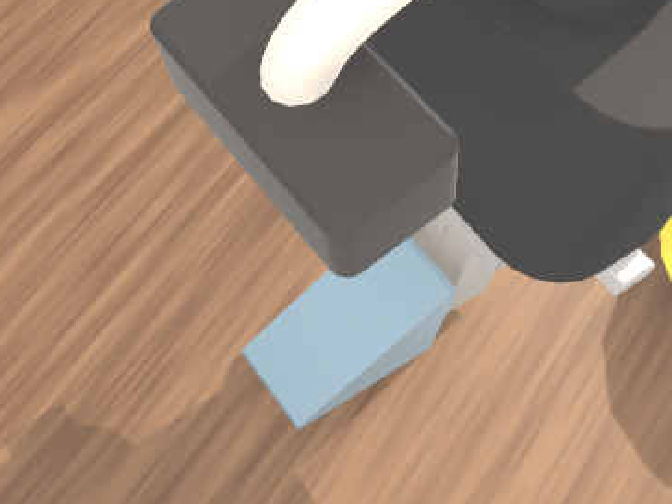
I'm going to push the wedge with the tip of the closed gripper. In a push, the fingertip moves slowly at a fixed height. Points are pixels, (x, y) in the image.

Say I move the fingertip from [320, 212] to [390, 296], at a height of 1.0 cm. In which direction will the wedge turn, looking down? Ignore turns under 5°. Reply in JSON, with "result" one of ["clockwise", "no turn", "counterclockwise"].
{"result": "clockwise"}
